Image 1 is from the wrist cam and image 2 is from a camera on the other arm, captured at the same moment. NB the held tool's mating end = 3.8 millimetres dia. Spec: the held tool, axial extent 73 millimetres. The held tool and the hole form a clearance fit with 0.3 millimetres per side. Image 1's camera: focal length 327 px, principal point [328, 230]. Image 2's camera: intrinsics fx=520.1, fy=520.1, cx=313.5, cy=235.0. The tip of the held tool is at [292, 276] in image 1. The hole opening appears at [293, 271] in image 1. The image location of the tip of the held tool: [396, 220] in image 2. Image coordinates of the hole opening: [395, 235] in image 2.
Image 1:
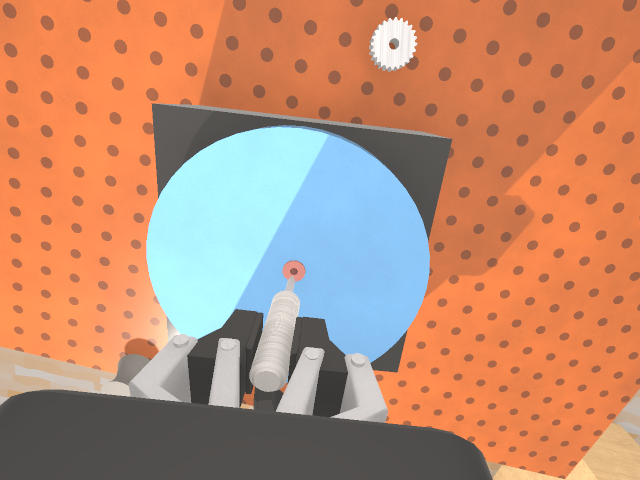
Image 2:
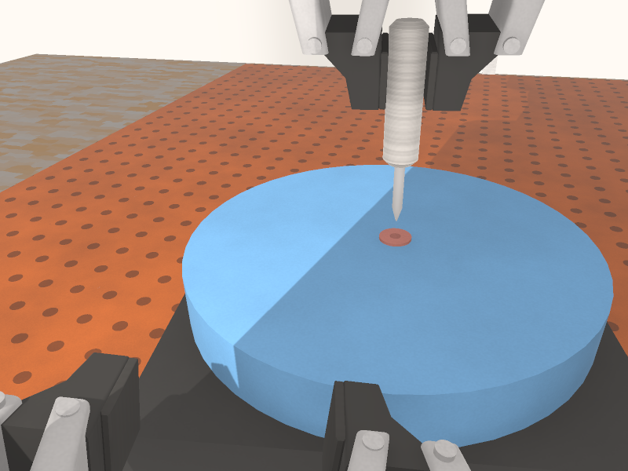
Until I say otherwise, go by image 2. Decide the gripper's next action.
Move the held tool 0.6 mm nearer to the camera. Then slide it straight in.
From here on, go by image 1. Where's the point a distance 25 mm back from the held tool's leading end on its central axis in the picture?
[286, 301]
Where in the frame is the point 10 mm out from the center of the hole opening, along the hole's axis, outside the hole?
[291, 280]
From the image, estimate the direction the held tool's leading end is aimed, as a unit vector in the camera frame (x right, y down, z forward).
[0.01, -0.34, 0.94]
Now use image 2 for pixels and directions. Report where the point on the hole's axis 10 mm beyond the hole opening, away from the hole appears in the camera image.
[396, 213]
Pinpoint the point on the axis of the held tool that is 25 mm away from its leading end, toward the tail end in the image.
[400, 160]
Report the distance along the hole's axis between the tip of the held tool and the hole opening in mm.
6.5 mm
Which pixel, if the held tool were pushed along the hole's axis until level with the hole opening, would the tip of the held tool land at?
[395, 235]
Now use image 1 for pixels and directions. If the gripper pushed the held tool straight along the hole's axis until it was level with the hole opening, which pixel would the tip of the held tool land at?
[293, 270]
